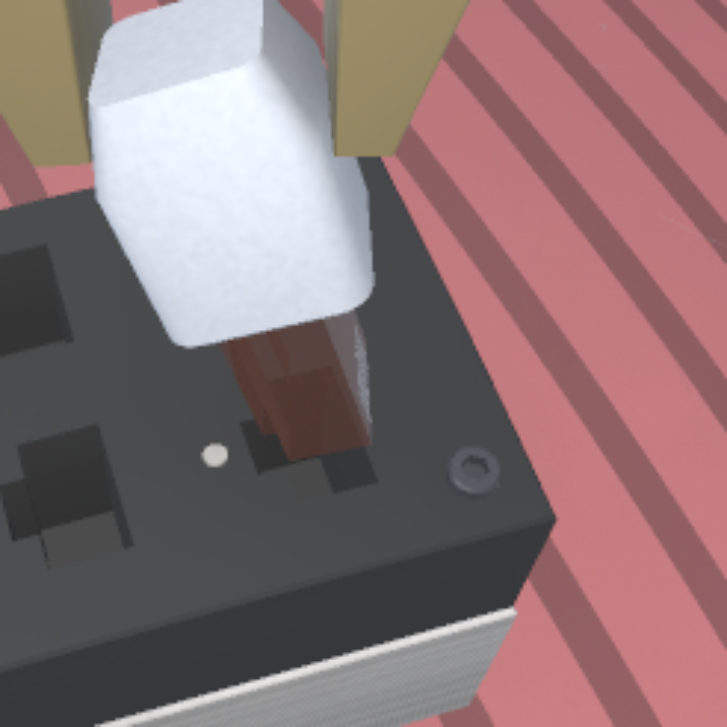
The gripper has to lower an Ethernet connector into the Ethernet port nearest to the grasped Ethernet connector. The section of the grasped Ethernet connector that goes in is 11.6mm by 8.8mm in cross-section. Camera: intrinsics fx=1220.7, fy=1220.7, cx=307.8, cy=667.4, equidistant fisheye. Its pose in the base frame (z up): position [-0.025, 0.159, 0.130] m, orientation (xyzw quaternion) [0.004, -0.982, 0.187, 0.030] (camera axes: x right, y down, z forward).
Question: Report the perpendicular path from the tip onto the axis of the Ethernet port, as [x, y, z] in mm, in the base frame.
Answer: [1.0, 0.9, 0.0]
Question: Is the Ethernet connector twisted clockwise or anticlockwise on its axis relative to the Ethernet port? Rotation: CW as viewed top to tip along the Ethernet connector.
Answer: Clockwise
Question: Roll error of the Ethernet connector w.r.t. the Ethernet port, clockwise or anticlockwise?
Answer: Clockwise
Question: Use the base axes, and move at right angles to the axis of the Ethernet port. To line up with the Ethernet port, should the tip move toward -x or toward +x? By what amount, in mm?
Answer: 1.0 mm +x
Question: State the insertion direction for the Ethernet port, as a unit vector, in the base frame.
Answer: [0.00, 0.00, -1.00]
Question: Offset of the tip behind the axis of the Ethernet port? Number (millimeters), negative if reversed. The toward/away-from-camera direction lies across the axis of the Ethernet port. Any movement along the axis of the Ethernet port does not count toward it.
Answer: 1.0
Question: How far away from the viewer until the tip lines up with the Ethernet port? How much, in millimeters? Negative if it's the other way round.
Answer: -1.0
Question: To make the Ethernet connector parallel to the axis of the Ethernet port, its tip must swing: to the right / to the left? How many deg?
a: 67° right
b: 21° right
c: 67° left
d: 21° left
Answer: d
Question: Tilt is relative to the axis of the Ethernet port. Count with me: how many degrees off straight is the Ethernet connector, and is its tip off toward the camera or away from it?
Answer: 8 degrees, toward the camera.
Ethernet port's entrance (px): (314, 432)
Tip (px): (329, 401)
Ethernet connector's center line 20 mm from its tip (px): (250, 211)
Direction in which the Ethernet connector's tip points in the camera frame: [0.28, 0.50, 0.82]
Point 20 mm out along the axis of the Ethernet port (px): (333, 276)
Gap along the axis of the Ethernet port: 3.3 mm
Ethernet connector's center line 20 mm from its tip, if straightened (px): (352, 236)
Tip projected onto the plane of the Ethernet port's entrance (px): (326, 423)
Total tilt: 22°
